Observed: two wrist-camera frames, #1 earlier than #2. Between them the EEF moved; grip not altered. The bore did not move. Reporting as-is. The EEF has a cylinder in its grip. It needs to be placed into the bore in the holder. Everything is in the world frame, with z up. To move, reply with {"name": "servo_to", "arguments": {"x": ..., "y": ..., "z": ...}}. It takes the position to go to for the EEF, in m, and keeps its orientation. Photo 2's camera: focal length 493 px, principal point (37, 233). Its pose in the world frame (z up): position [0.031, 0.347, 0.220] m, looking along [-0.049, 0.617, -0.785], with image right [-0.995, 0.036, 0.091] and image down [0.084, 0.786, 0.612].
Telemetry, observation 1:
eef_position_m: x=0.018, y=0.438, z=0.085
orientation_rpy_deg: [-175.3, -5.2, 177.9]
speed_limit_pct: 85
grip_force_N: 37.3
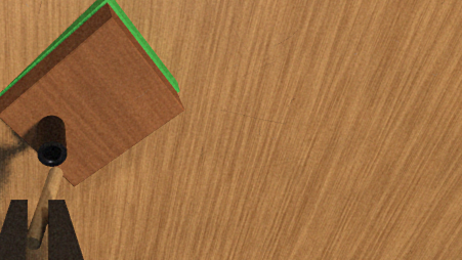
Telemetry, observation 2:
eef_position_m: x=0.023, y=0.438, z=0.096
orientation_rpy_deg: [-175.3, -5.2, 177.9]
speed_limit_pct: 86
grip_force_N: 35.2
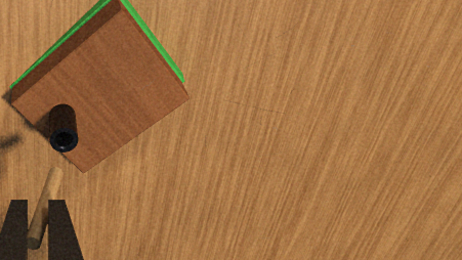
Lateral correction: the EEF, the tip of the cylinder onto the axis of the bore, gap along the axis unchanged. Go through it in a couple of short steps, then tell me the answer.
Now at x=0.023, y=0.438, z=0.096
Move by x=-0.003, y=-0.004, z=0.001
x: 0.023 - 0.003 = 0.020
y: 0.438 - 0.004 = 0.434
z: 0.096 + 0.001 = 0.097
Answer: {"name": "servo_to", "arguments": {"x": 0.020, "y": 0.434, "z": 0.097}}
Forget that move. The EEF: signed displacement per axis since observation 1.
x=0.005, y=0.000, z=0.011
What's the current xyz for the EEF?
x=0.023, y=0.438, z=0.096
